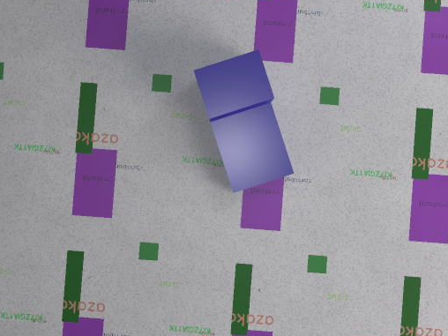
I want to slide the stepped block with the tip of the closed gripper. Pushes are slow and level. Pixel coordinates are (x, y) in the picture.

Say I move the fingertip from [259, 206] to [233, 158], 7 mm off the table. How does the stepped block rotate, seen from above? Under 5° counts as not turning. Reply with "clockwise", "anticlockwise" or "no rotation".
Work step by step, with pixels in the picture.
In the picture, it goes mostly up.
The center of mass is at [239, 109].
The push's line passes left of the center of mass.
Pushing up, left of the center of mass, turns it clockwise.
Answer: clockwise
